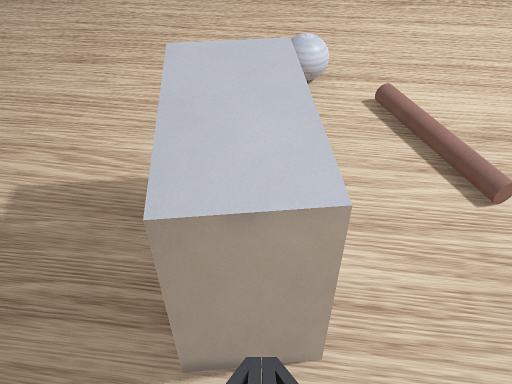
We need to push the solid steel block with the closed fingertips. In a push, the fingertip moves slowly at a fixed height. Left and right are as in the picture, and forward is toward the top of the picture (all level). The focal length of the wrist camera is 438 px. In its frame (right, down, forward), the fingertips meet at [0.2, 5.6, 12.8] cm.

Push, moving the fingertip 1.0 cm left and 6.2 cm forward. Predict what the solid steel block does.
It slides along with almost no turn.

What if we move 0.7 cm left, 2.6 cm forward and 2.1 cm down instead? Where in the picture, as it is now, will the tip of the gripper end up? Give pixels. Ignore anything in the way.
[242, 337]

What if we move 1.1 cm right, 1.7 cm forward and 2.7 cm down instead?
[290, 366]
